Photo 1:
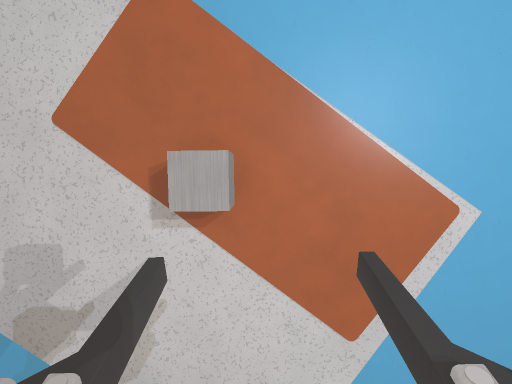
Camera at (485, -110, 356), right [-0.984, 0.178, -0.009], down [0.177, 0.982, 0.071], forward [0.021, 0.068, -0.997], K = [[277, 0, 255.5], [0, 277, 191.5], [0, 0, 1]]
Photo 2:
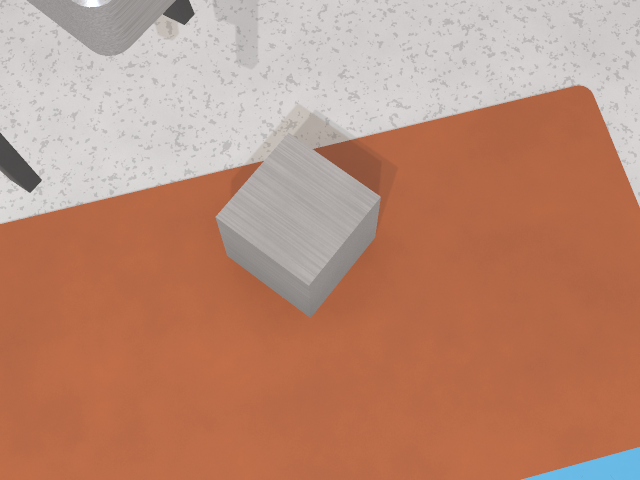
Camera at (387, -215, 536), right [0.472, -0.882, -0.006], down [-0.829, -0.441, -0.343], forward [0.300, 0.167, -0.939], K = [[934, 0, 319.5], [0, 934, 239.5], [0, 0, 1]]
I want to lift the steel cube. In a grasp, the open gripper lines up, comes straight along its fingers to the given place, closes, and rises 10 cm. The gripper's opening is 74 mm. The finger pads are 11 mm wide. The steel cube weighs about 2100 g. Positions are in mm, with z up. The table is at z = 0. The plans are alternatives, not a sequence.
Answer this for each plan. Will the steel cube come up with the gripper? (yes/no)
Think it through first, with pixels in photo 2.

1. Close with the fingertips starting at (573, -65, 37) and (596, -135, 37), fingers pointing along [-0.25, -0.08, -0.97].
Open fingertips: (249, 155) and (373, 176)
Their height above the table: 37 mm
Way in: clear.
The fingers overlap it by 28 mm from their tips.
They meet a corner or a slope.
That's too steep for friction to hold.
Answer: no

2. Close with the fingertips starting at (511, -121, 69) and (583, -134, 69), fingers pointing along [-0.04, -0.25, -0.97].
Open fingertips: (278, 270) and (363, 169)
Their height above the table: 69 mm
Way in: clear.
Between the pads: nothing. They close 4 mm short of it.
Answer: no
